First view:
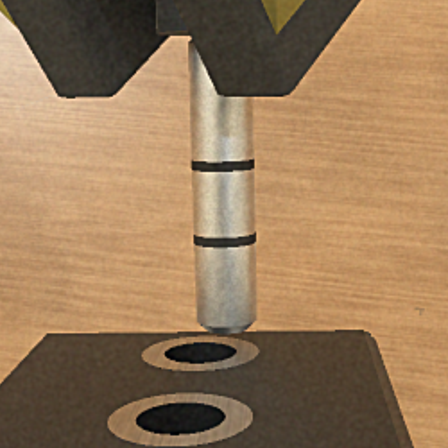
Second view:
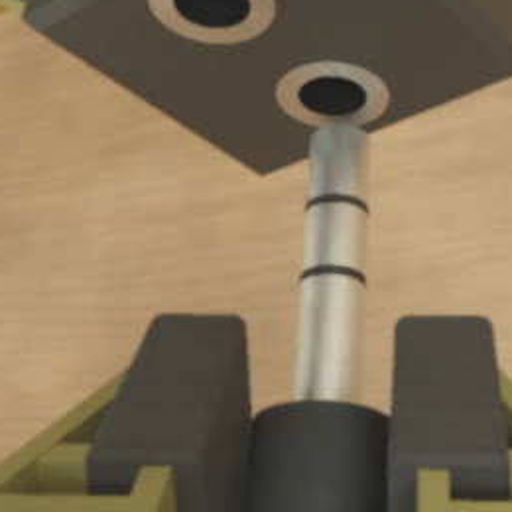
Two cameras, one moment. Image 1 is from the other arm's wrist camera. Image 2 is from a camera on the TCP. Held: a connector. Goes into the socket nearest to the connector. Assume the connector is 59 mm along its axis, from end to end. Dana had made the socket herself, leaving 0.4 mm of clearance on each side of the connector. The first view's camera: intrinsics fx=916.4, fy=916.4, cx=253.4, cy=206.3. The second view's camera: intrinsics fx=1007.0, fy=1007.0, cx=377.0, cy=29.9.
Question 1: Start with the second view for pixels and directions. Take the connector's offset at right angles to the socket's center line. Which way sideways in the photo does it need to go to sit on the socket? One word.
left
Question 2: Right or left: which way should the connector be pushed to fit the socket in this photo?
It should be pushed to the left.
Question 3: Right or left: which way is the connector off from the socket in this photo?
It's off to the right.
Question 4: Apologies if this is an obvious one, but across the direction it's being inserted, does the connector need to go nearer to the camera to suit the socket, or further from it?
nearer
